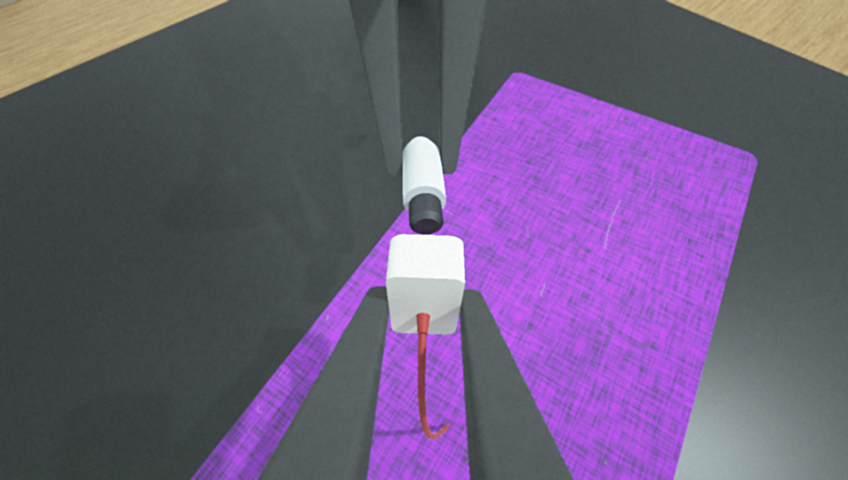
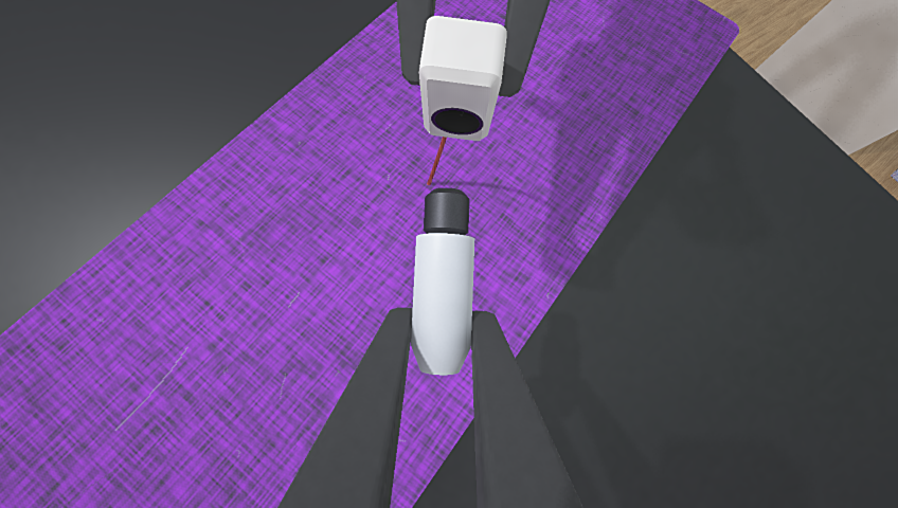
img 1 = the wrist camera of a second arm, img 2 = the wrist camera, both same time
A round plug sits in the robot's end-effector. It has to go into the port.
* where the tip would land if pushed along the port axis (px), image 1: [425, 275]

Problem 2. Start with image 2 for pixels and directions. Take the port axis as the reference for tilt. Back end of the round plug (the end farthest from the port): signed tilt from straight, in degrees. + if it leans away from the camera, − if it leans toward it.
3°

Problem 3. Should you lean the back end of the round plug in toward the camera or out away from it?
toward
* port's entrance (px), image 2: [457, 122]

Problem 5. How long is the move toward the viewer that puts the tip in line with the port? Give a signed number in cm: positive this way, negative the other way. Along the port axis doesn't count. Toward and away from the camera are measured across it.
0.17
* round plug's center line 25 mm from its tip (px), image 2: [443, 275]
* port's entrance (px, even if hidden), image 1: [424, 272]

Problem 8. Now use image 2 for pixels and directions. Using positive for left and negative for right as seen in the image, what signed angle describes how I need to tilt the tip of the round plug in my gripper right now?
-5°
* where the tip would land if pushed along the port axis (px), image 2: [456, 124]
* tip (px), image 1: [426, 226]
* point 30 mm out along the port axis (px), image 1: [427, 208]
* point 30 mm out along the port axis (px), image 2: [444, 217]
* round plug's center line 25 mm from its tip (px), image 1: [423, 184]
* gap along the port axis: 2.18 cm
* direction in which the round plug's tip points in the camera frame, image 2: [0.04, -0.99, 0.11]
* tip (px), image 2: [447, 192]
